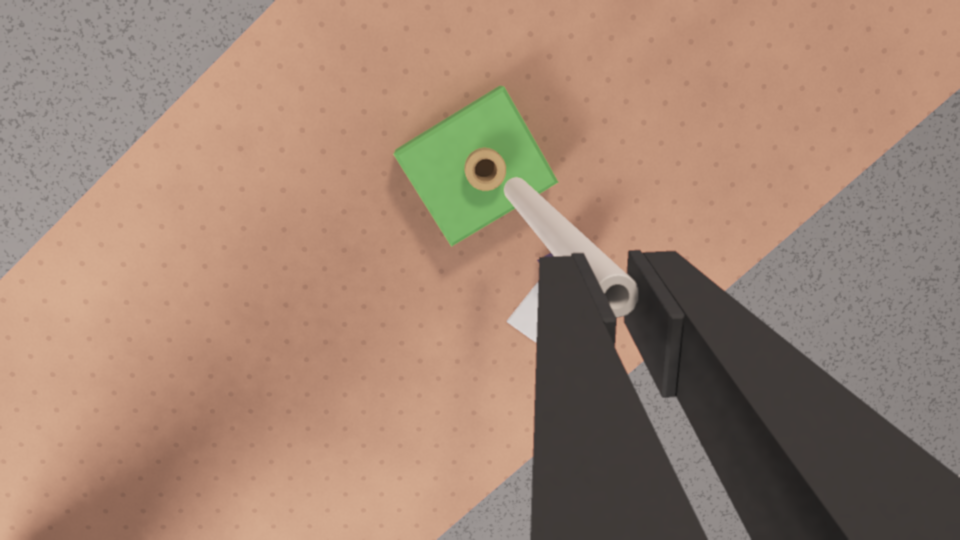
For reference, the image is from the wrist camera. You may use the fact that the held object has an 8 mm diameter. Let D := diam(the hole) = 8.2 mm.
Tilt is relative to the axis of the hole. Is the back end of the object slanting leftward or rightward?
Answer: It slants rightward.
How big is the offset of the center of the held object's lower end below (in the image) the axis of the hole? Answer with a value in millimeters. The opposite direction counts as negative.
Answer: 4
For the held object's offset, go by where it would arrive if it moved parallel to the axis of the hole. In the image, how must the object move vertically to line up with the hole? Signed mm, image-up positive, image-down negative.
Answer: +4 mm
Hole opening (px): (486, 170)
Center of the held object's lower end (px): (516, 189)
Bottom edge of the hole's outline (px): (486, 182)
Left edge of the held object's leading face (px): (504, 189)
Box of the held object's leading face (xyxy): [504, 177, 527, 201]
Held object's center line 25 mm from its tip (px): (527, 201)
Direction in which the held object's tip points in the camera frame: [-0.10, -0.25, 0.96]
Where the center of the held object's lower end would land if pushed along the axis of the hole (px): (509, 181)
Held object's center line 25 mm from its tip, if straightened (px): (525, 202)
